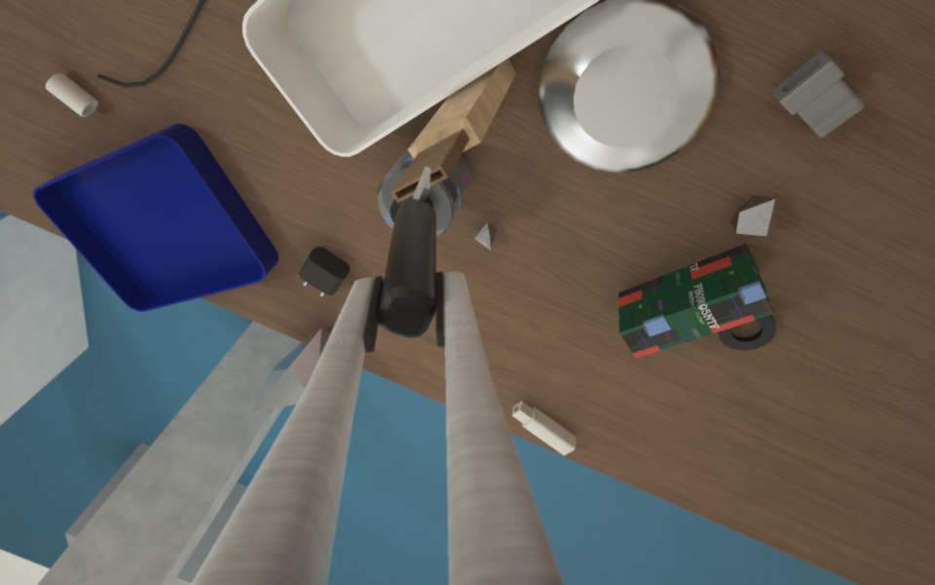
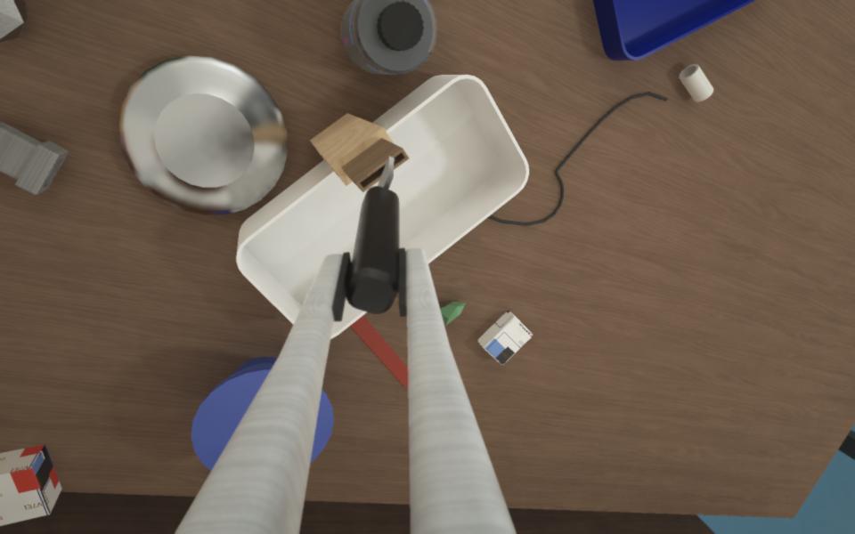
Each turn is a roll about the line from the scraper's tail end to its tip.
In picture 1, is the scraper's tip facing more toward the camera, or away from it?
Away

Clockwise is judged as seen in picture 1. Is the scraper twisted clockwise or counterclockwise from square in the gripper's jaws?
Clockwise

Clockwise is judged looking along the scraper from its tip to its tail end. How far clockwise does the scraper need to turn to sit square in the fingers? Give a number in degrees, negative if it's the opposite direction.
26
